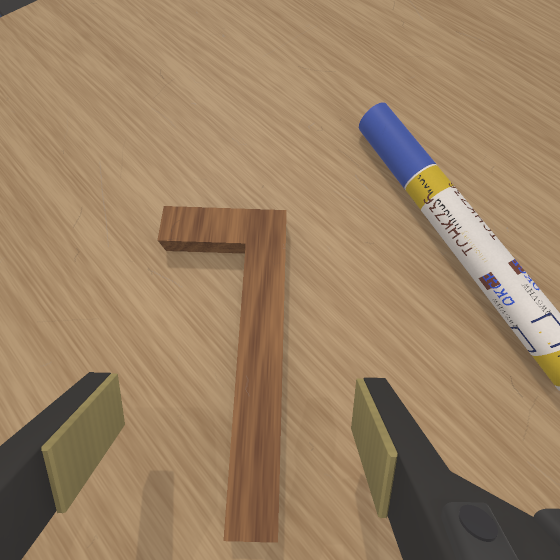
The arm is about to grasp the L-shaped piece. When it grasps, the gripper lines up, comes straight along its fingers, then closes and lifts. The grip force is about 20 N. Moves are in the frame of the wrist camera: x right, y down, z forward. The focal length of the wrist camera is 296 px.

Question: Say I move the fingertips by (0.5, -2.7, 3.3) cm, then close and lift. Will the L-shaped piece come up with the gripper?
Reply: Yes.
